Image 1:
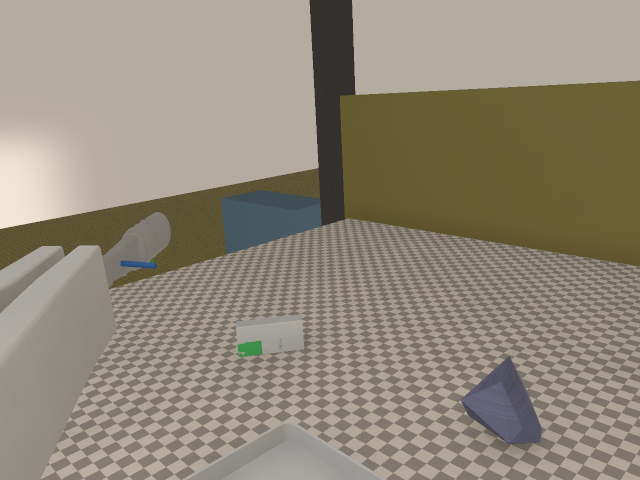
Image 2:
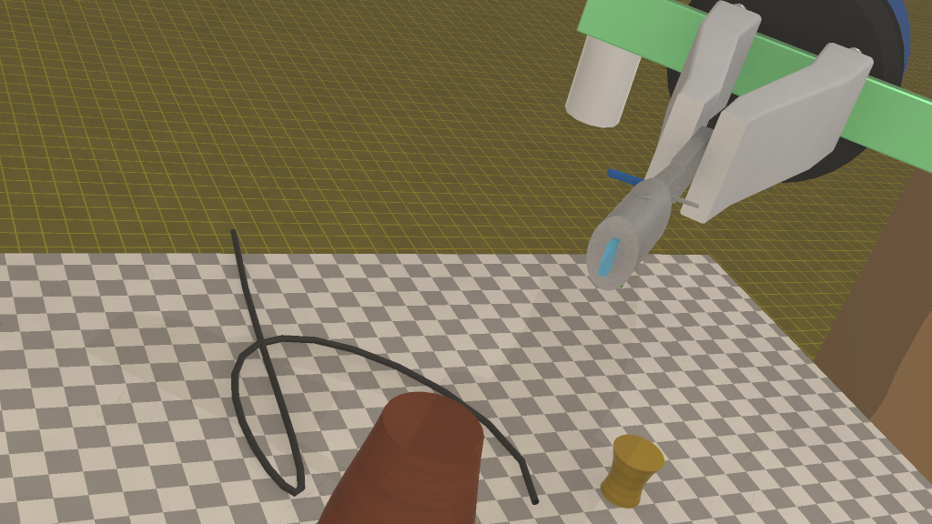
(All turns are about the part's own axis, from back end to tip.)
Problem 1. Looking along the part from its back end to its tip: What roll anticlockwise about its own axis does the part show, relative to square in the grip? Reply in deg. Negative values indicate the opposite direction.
-5
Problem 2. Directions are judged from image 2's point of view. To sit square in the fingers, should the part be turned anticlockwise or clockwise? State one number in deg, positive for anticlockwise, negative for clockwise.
-5
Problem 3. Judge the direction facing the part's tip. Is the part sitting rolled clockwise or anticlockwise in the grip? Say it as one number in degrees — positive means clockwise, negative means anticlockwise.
-5
